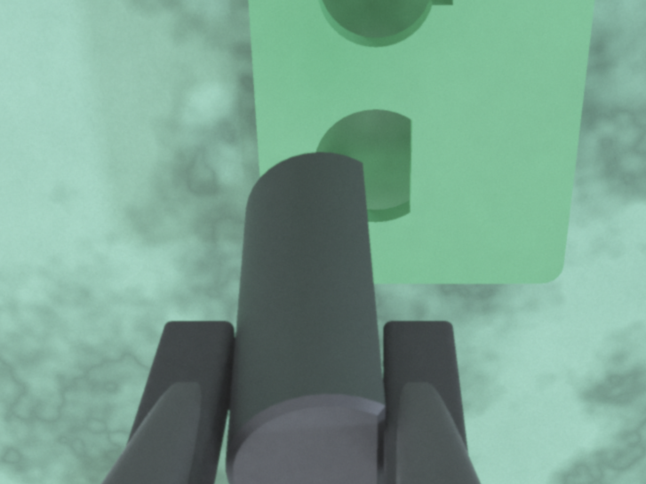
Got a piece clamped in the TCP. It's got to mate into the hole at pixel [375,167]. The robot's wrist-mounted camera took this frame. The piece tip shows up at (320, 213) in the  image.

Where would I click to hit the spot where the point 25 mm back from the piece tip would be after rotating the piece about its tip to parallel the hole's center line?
(311, 301)
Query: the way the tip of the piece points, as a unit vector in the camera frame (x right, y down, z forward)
[-0.06, -0.61, 0.79]
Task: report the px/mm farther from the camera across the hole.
4.9
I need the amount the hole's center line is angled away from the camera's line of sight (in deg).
25
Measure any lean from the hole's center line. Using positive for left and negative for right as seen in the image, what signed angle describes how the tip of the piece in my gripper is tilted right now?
4°
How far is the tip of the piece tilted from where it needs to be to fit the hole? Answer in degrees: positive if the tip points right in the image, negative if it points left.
-4°
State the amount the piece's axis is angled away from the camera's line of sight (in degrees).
34
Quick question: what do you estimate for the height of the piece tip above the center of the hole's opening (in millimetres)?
33
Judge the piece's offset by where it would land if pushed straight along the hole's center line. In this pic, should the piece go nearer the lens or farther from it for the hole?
Farther
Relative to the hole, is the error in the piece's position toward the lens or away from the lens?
Toward the lens
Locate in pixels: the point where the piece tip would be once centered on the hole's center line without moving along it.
(376, 257)
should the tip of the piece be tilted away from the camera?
yes
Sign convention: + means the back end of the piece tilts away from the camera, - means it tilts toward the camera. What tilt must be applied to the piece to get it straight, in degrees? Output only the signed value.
-6
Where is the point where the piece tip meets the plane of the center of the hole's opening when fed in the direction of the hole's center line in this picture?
(328, 128)
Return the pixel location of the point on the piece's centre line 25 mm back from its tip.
(323, 317)
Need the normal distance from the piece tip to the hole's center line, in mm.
12
